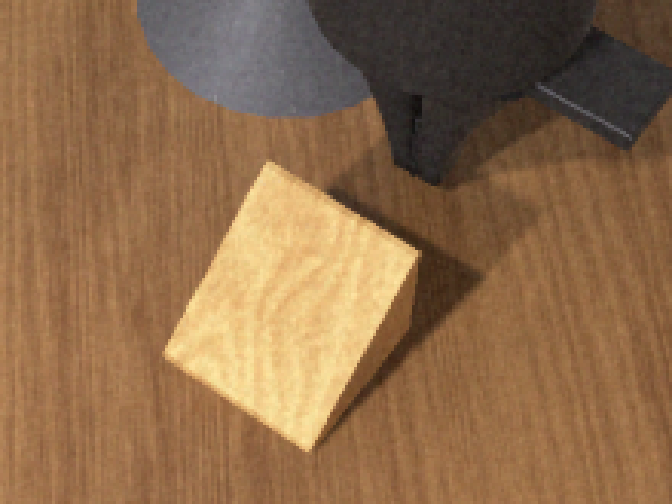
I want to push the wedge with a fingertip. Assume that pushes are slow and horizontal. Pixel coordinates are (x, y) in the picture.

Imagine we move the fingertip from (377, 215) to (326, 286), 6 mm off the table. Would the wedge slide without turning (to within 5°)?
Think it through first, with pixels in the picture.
In the picture, it goes mostly down.
The center of mass is at (303, 300). Projected to the push's height, it's at (302, 313).
The push's line passes through the center of mass.
Pushing down, through the center of mass, slides it with almost no turn.
Answer: Yes.
